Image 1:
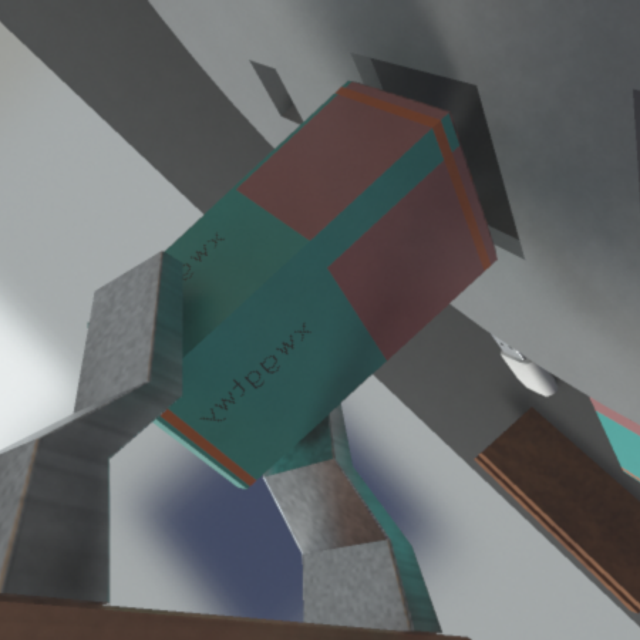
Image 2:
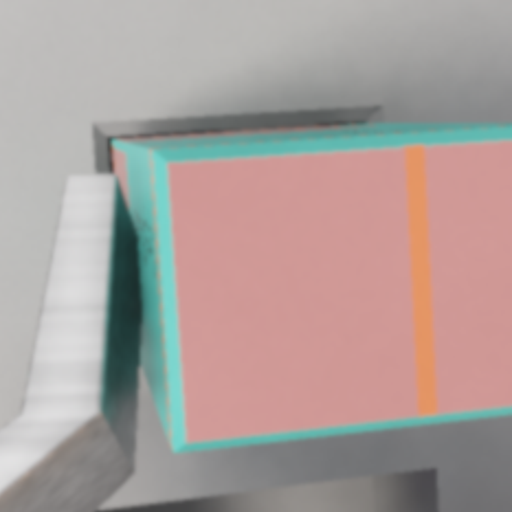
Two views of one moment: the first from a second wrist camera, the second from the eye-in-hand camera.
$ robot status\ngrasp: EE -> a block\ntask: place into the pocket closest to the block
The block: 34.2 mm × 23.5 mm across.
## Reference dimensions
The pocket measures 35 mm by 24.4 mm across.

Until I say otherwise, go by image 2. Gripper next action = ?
It's lined up and straight, so push it straight in.
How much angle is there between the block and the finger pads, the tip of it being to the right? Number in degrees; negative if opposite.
-13
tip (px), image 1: (428, 168)
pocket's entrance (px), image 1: (439, 158)
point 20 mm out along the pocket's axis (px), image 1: (355, 236)
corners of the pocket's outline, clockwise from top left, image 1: (361, 63), (469, 93), (514, 249), (419, 202)
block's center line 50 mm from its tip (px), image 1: (219, 361)
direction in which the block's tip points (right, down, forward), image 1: [0.73, -0.68, -0.02]
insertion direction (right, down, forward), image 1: [0.74, -0.68, -0.02]
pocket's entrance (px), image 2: (247, 220)
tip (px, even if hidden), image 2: (250, 221)
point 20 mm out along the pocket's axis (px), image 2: (276, 234)
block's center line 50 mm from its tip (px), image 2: (341, 266)
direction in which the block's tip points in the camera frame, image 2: [-0.21, -0.07, 0.98]
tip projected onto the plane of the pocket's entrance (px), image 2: (247, 219)
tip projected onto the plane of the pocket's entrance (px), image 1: (439, 158)
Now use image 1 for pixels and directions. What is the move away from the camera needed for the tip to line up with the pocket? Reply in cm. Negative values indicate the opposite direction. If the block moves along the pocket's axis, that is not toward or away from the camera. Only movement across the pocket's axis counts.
0.0
